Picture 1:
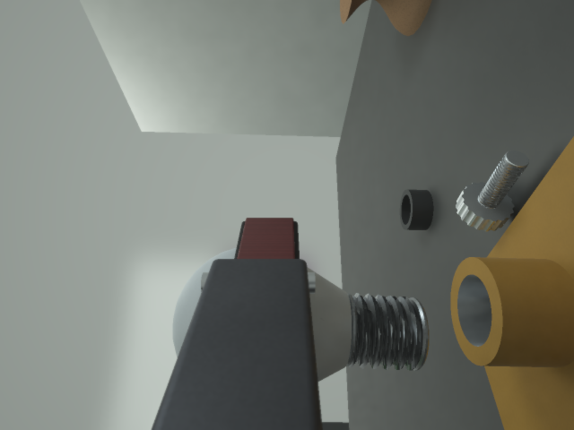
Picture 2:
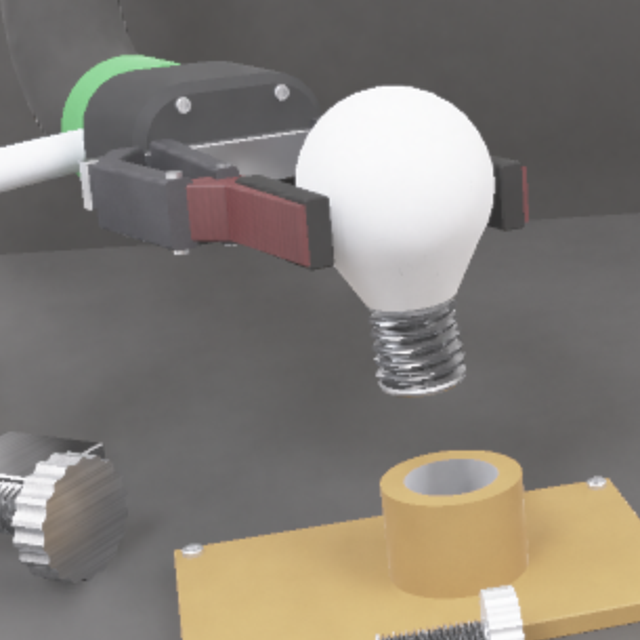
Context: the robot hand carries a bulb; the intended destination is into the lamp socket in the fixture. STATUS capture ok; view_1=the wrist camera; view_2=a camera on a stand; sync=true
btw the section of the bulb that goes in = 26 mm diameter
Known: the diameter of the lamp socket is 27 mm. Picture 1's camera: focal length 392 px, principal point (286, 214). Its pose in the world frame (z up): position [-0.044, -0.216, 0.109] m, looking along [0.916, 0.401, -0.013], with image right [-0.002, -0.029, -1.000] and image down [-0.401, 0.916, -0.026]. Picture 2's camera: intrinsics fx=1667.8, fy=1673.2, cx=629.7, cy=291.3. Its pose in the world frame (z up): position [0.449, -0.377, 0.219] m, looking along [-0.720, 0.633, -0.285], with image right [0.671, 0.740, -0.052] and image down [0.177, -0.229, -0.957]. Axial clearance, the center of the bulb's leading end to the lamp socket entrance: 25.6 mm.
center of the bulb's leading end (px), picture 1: (416, 333)
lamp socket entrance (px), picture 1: (473, 309)
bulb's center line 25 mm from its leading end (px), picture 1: (346, 329)
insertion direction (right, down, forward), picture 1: [1.00, 0.03, 0.01]
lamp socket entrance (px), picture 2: (451, 476)
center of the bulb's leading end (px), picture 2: (422, 381)
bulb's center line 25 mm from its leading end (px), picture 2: (411, 299)
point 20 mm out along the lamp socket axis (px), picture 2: (445, 411)
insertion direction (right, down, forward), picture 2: [0.05, 0.96, 0.28]
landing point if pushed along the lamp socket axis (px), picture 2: (430, 464)
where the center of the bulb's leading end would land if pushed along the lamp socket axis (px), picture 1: (487, 334)
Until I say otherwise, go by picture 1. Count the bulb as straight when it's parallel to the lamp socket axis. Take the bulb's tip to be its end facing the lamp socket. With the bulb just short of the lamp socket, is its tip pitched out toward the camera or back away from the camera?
Back away from the camera
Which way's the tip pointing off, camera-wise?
Away from the camera.
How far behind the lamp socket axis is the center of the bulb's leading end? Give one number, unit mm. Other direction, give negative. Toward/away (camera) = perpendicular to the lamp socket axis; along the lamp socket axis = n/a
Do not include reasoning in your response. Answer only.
-8.7
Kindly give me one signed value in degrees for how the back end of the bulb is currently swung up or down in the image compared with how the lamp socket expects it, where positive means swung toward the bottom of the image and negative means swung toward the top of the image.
-2°
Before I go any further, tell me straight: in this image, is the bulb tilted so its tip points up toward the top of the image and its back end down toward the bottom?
No
